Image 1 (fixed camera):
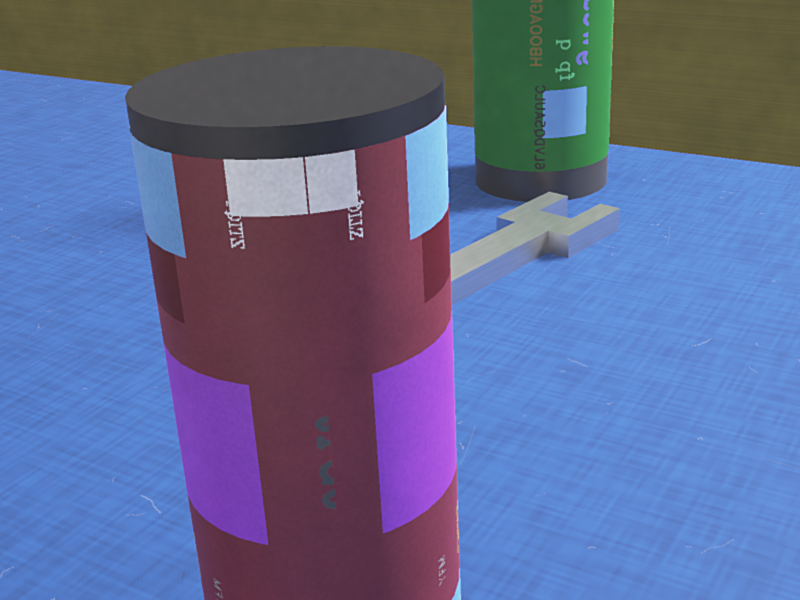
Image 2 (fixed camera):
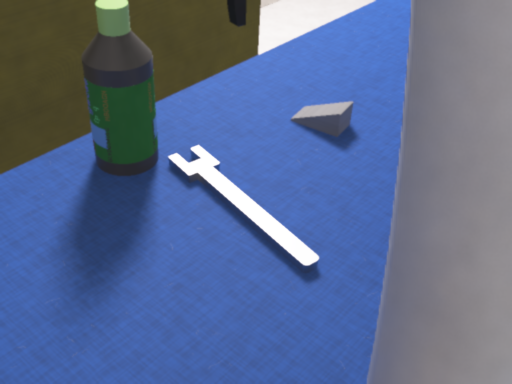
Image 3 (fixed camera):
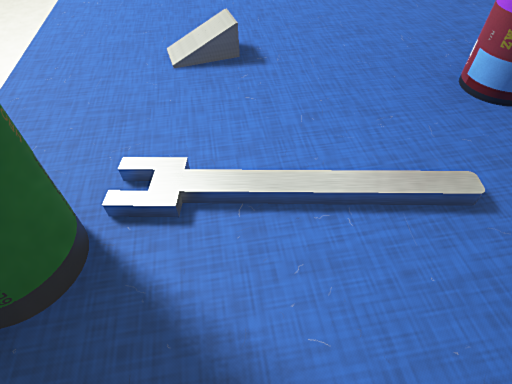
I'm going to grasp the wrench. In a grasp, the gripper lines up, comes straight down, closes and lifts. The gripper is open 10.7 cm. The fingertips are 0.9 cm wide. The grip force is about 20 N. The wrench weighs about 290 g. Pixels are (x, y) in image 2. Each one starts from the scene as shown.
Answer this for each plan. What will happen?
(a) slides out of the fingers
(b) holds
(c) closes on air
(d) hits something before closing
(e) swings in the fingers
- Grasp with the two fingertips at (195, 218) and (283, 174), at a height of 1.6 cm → c
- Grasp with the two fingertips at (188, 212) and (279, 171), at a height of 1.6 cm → c
